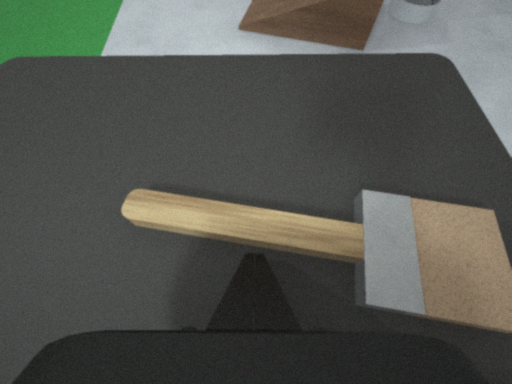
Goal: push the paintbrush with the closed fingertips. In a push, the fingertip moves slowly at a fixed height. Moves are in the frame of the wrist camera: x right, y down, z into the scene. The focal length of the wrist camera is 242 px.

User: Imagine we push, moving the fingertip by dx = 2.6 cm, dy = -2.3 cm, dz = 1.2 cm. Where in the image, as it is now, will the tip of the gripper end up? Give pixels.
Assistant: (300, 209)

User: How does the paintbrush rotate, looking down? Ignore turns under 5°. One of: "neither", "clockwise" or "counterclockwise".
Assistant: clockwise

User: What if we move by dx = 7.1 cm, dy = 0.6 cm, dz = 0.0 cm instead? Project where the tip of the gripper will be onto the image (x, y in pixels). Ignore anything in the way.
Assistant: (392, 267)

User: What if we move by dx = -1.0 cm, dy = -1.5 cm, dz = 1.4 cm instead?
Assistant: (236, 224)
